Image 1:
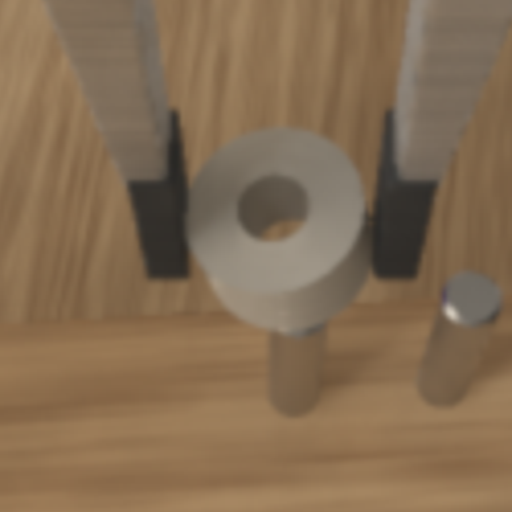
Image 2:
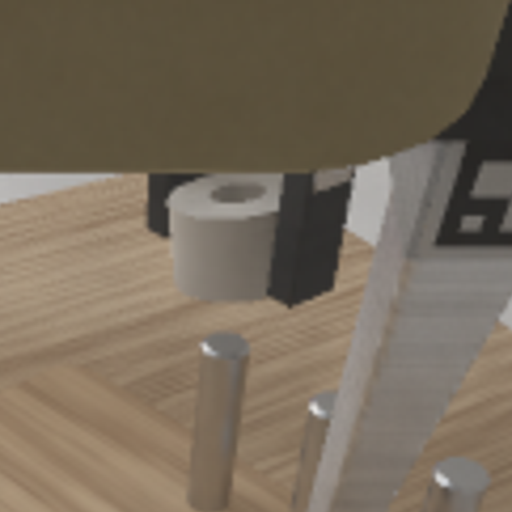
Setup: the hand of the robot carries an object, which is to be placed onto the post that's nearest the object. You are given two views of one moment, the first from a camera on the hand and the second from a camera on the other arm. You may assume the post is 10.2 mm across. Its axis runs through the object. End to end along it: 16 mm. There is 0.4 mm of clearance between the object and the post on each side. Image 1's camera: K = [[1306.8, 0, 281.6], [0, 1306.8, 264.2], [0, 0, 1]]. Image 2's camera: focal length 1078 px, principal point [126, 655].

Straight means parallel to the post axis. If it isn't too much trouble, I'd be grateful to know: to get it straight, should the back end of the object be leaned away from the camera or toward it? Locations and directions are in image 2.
Toward
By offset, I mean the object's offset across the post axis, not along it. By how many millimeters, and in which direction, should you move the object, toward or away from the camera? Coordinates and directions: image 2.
4.1 mm toward the camera
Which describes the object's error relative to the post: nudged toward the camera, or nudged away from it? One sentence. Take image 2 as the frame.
It's nudged away from the camera.
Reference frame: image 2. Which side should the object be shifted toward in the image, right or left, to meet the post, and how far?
Left, 1.4 mm
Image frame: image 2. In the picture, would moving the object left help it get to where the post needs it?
Yes
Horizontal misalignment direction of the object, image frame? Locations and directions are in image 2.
right
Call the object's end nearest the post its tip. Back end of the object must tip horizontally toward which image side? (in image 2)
Right
